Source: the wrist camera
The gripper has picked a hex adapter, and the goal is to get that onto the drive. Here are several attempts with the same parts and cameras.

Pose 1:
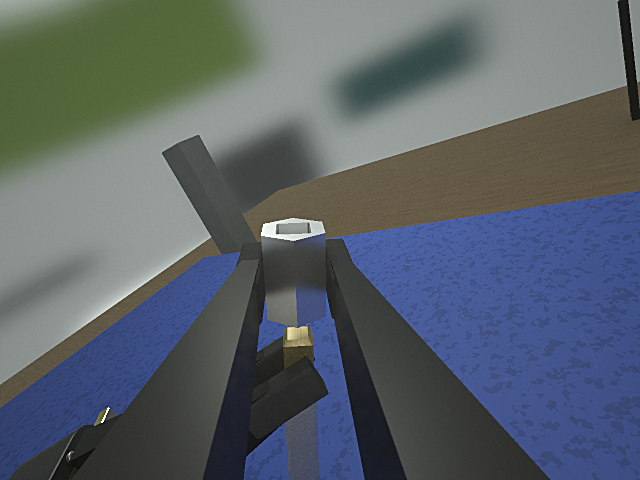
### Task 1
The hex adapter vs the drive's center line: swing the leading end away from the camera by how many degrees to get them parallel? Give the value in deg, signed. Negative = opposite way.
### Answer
0
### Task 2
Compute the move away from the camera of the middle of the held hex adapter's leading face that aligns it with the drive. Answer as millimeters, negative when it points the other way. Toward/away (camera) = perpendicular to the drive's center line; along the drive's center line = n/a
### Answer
0.0
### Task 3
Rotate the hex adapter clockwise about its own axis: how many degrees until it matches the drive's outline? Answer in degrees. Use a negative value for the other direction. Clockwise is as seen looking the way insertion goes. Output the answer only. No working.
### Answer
0
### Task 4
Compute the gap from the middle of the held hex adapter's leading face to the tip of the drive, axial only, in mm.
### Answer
11.4

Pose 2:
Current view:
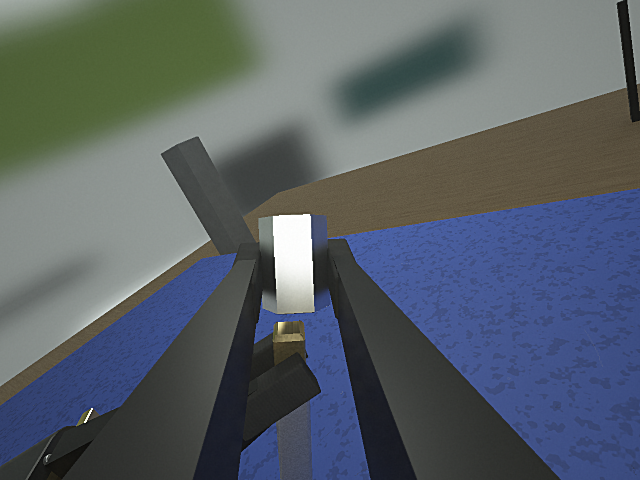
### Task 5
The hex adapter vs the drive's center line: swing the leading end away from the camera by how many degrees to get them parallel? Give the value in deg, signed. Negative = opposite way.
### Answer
19
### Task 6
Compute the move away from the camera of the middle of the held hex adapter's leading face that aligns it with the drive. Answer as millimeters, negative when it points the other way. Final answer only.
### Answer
-0.5
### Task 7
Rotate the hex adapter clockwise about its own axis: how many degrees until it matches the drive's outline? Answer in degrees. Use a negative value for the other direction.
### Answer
28
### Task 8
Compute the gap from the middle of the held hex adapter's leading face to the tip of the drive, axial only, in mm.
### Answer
8.8

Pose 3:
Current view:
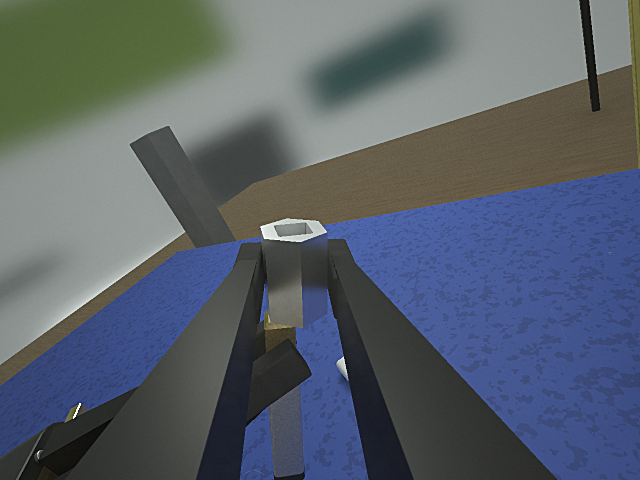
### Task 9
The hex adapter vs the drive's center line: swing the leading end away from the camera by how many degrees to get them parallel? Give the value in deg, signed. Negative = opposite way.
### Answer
0
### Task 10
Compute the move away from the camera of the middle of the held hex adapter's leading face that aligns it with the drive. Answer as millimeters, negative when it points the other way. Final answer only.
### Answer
-0.1
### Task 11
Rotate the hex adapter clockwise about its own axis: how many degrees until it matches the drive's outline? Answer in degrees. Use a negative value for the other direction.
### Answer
6
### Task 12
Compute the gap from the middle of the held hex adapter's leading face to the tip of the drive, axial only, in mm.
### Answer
2.0

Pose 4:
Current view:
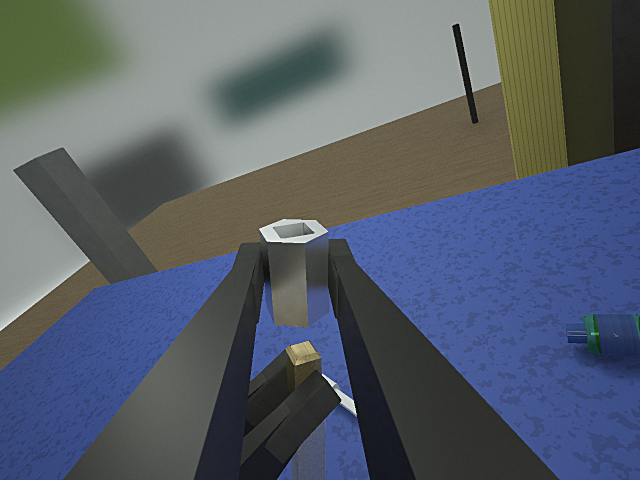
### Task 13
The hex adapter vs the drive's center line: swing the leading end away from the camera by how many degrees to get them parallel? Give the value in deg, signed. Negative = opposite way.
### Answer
-3
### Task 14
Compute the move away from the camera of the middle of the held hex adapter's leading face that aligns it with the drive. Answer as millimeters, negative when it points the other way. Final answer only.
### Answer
-0.8
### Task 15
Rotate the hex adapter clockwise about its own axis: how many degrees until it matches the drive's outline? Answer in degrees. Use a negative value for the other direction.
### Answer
-2
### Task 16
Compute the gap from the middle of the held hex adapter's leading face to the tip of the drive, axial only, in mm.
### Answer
19.3

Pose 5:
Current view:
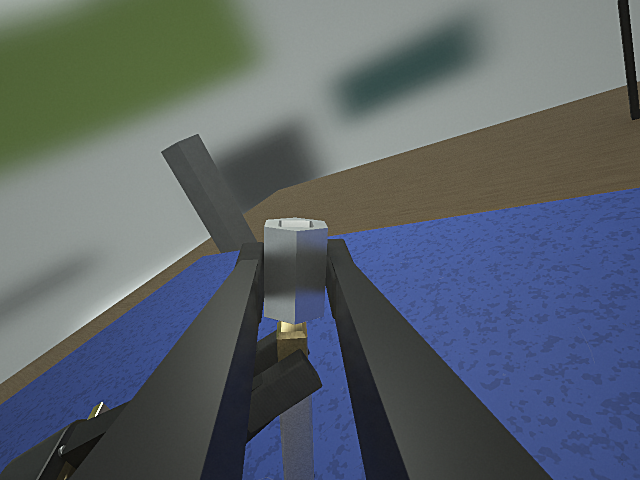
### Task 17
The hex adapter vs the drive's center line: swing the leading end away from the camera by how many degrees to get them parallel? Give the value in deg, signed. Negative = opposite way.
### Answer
7
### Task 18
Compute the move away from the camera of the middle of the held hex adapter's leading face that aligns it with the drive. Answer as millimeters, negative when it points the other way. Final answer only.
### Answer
2.2
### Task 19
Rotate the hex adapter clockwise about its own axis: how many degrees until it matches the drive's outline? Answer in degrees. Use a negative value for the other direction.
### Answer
0
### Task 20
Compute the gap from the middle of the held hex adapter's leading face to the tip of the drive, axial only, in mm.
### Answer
8.9

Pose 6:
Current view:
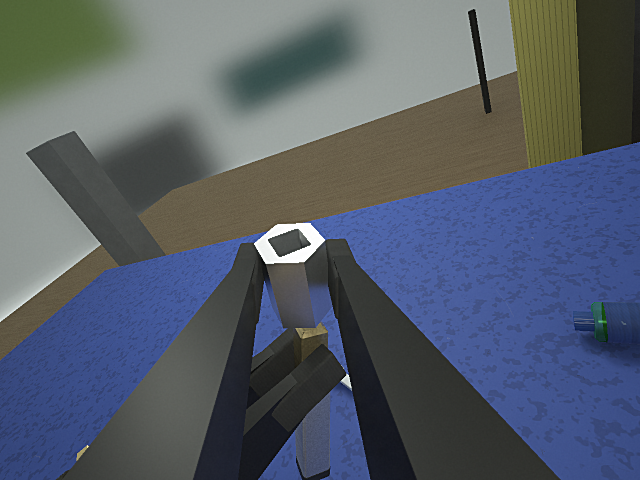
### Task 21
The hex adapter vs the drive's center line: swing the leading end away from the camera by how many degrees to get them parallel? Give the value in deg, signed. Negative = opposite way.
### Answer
-15
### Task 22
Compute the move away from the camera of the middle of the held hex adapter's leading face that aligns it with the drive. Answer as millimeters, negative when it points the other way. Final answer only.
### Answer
0.1
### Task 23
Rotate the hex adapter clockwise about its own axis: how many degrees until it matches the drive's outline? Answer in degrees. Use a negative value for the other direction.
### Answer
4
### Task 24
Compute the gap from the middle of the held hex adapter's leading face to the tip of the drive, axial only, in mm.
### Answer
8.8

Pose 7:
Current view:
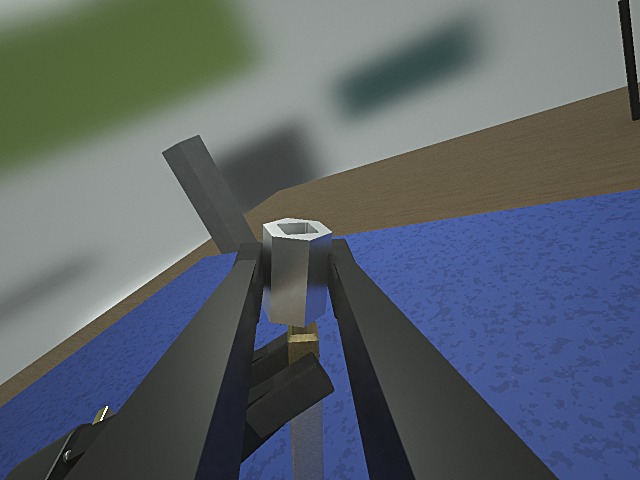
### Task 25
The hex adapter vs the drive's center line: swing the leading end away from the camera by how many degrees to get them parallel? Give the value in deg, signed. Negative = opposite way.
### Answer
0
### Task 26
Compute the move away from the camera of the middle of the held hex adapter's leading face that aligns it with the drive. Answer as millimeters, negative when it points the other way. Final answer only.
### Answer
-3.5
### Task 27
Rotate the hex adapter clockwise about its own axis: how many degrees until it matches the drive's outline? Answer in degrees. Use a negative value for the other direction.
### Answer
17
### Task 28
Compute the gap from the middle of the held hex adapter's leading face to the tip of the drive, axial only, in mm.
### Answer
6.7

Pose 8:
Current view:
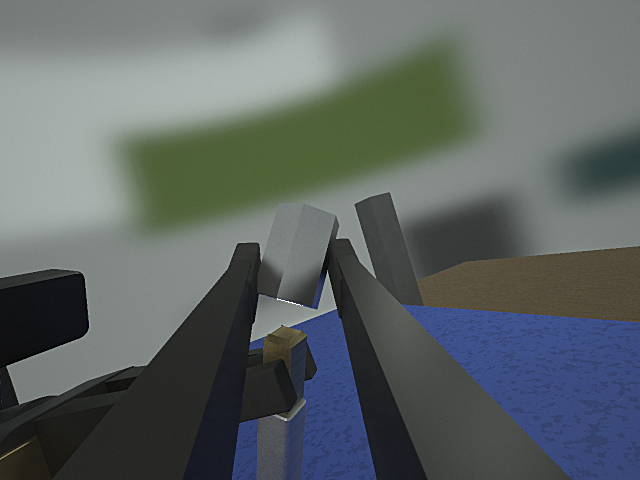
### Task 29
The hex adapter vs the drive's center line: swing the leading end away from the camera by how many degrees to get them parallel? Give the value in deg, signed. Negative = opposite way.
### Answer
22
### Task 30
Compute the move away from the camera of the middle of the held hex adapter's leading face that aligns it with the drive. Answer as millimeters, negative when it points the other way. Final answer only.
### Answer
-2.1
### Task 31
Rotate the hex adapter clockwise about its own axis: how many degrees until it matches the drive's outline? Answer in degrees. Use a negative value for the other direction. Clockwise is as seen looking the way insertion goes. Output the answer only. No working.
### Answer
14
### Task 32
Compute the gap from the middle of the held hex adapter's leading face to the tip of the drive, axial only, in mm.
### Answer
11.9
